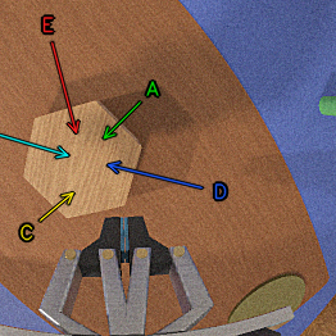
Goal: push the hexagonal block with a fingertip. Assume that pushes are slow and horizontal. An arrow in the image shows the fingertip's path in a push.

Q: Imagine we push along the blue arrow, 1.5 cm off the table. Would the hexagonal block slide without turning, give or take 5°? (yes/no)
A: yes
